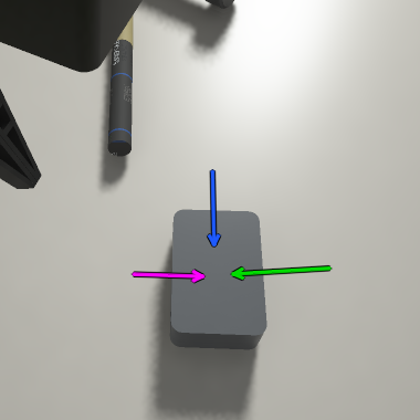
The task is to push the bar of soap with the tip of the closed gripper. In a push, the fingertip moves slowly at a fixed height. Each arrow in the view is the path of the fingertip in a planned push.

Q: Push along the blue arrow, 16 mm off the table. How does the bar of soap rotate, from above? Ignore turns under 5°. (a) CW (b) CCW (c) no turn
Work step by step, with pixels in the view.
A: The push goes from [212, 171] to [214, 244].
In the view, it goes mostly down.
The center of mass is at [215, 277].
The push's line passes through the center of mass.
Pushing down, through the center of mass, slides it with almost no turn.
Answer: c
